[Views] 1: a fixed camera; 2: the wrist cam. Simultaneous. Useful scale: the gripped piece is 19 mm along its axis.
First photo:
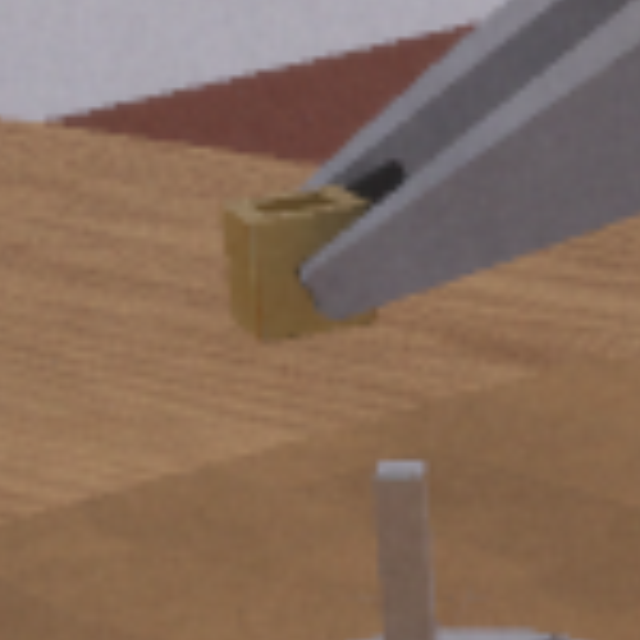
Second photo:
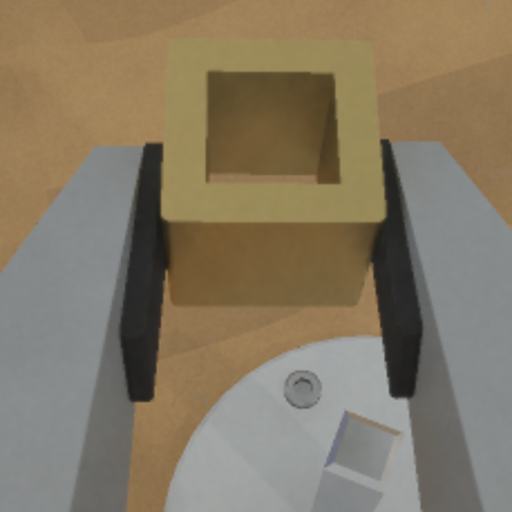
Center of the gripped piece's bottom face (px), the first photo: [305, 322]
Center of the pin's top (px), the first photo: [398, 466]
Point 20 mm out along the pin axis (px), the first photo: [390, 349]
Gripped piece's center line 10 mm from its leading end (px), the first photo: [298, 261]
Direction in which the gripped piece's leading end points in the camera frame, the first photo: [0.09, 0.99, 0.11]
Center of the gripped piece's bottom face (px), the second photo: [263, 222]
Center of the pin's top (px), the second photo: [364, 449]
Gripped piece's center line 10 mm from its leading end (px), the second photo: [267, 177]
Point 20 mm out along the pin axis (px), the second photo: [383, 406]
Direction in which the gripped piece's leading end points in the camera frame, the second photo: [-0.04, 0.49, 0.87]
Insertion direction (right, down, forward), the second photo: [-0.01, 0.47, 0.88]
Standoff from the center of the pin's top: 30.1 mm
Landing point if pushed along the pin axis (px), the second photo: [261, 320]
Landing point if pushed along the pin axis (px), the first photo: [318, 503]

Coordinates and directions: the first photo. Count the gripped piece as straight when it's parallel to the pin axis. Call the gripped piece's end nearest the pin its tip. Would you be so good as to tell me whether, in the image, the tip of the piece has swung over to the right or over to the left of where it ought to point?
It has swung 2° over to the right.

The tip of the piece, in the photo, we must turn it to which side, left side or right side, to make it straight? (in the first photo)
left

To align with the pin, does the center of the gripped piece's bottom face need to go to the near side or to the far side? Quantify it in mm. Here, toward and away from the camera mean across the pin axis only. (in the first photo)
Far side, 16.9 mm

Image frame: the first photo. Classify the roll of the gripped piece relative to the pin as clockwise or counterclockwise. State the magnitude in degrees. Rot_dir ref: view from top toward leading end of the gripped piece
Counterclockwise, 23°

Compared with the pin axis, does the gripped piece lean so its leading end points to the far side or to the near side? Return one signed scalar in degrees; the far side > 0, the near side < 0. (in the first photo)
-1

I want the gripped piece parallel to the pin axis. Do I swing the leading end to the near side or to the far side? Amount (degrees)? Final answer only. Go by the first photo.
Far side, 1°

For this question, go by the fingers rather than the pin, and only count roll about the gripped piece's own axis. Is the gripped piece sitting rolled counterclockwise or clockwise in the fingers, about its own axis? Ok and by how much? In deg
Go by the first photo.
0°
